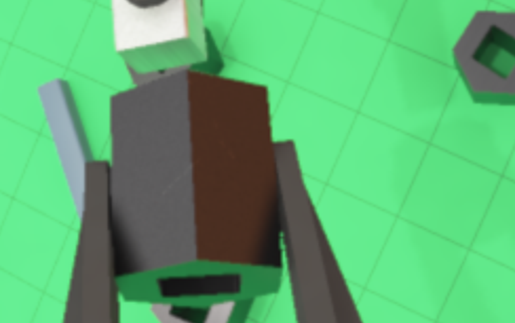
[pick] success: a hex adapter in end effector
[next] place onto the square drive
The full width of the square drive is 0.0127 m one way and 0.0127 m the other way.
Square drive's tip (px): [162, 55]

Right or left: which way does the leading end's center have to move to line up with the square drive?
Left

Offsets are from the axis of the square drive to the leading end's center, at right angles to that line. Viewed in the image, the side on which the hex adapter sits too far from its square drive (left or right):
Right

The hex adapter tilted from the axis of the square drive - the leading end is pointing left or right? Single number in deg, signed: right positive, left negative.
2.9

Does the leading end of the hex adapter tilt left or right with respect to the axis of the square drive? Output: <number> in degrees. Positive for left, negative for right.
-2.9
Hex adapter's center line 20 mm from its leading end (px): [196, 220]
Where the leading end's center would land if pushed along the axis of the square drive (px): [185, 62]

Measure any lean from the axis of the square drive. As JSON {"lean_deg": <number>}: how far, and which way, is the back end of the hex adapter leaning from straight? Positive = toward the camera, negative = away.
{"lean_deg": 8.3}

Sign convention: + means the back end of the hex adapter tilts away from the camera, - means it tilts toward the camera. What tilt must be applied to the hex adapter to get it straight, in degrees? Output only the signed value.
+8.3
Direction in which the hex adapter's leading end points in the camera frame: [-0.05, -0.93, 0.35]
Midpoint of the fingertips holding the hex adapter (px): [190, 159]

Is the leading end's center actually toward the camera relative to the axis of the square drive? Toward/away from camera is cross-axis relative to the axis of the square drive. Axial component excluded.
No

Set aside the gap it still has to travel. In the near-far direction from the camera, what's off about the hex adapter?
It's too far from the camera.
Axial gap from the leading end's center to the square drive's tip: 8 mm
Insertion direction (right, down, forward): [-0.10, -0.97, 0.21]

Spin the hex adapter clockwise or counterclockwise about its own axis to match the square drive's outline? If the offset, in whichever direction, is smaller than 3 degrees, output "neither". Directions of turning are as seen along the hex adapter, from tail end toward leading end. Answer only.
Counterclockwise
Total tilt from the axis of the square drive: 8.8 degrees
